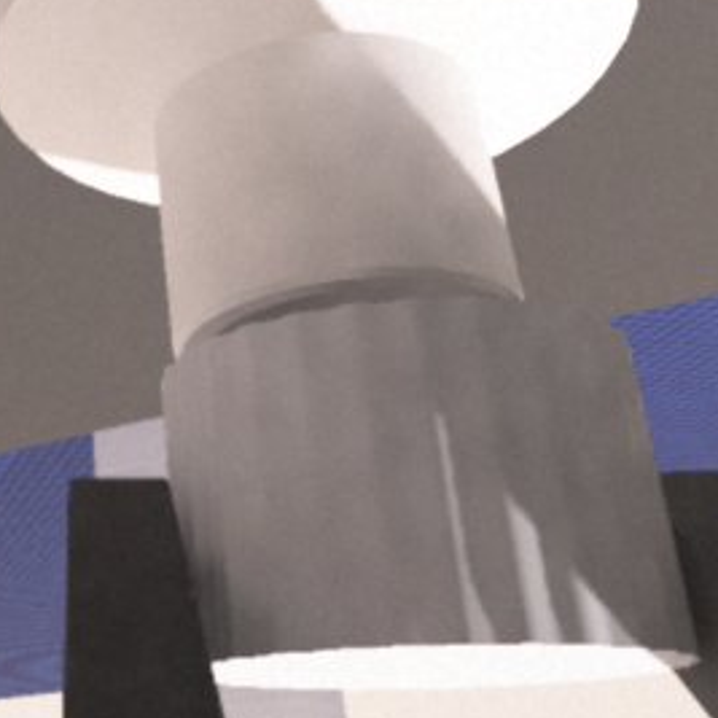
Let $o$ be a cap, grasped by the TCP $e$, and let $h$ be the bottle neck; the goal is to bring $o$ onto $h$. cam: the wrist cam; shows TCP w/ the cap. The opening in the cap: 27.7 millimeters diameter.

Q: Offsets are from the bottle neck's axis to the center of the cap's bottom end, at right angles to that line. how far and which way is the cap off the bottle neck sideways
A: 2.4 mm right
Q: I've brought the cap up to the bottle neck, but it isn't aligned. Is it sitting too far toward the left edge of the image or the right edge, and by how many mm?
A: The right edge, 2.4 mm
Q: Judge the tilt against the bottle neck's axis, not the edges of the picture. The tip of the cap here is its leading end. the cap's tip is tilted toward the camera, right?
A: yes
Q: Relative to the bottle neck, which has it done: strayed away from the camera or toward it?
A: toward
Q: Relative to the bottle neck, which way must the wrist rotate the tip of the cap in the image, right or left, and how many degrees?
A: Left, 2 degrees
